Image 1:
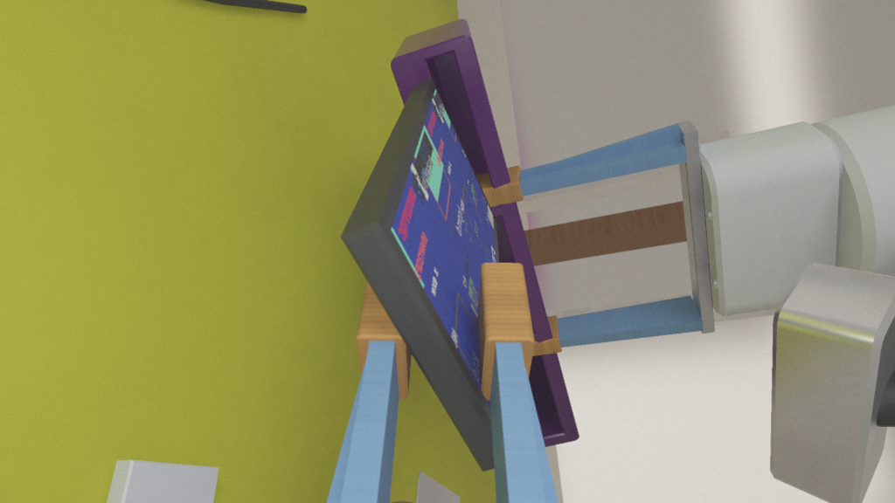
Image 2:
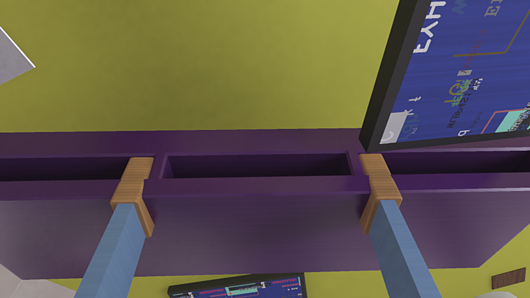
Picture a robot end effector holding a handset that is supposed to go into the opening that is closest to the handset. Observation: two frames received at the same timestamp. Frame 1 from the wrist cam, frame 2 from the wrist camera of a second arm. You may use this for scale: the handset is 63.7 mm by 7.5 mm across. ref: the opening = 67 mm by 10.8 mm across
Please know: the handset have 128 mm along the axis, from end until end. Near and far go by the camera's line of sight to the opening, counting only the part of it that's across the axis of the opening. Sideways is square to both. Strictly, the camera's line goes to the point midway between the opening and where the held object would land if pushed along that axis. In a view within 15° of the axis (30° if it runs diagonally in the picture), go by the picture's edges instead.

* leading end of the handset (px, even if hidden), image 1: (457, 155)
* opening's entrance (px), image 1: (464, 138)
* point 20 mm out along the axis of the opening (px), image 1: (465, 154)
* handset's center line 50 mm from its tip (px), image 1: (452, 205)
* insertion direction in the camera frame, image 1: [0.01, -0.47, 0.88]
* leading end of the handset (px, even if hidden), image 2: (444, 139)
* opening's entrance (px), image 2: (451, 160)
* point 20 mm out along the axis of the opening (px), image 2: (478, 119)
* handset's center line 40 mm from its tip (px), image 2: (503, 32)
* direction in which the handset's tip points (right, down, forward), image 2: [-0.02, 0.72, 0.69]
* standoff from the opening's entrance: 6.8 mm
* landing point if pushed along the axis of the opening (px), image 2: (437, 152)
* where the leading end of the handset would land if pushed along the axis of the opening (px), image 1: (457, 150)
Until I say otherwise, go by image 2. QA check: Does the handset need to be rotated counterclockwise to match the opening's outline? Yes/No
No
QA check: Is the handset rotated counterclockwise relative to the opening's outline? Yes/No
Yes
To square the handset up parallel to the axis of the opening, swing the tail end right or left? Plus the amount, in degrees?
right, 1 degree
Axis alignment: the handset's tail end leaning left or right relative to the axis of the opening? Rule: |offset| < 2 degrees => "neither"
neither
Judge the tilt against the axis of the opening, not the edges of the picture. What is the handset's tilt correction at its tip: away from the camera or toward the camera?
The tip needs 2° away from the camera.
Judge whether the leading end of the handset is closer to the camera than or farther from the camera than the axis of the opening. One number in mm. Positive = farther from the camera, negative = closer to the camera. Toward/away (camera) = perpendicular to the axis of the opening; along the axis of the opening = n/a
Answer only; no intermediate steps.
0.5
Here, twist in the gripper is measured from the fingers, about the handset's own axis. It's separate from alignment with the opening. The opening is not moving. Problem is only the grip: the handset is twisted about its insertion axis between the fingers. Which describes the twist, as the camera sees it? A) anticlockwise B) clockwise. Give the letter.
A
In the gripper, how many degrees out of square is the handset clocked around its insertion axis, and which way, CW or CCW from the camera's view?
25° CCW
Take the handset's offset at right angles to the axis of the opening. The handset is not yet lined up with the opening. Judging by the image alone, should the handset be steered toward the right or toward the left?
Toward the right
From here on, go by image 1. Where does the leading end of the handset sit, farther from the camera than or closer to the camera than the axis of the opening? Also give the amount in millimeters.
farther, 4.6 mm
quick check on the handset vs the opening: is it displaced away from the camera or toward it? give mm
away from the camera, 4.6 mm
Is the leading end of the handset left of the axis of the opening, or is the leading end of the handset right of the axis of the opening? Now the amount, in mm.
left, 3.1 mm
